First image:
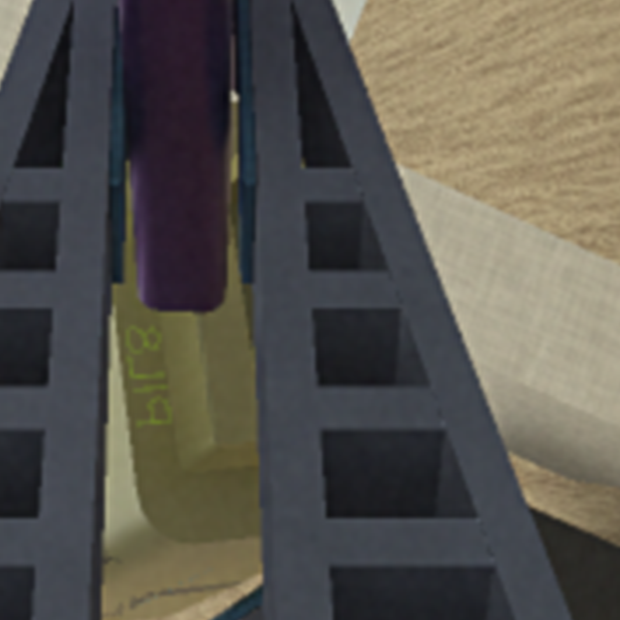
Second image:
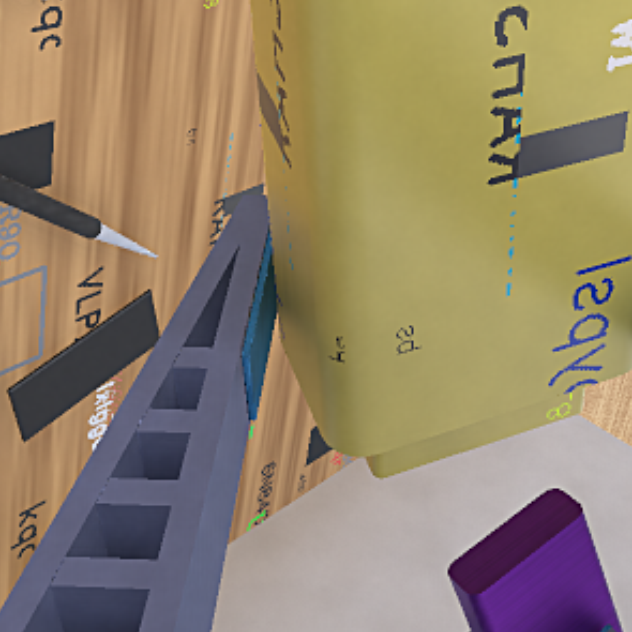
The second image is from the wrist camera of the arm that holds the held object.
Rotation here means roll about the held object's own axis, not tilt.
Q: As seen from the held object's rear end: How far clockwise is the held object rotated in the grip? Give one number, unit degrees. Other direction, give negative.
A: -25
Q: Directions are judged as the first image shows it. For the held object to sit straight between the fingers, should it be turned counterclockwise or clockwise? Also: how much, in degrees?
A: counterclockwise, 25°
